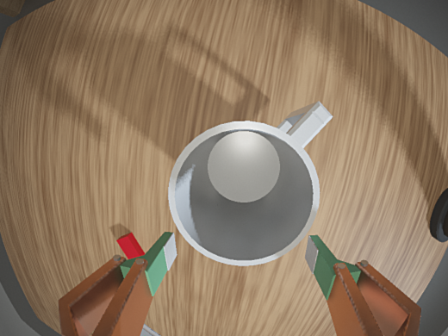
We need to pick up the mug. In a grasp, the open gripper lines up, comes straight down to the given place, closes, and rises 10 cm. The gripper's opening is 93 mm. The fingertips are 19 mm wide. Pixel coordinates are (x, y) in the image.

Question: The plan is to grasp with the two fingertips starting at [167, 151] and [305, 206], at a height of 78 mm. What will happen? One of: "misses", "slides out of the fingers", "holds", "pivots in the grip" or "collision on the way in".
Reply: holds
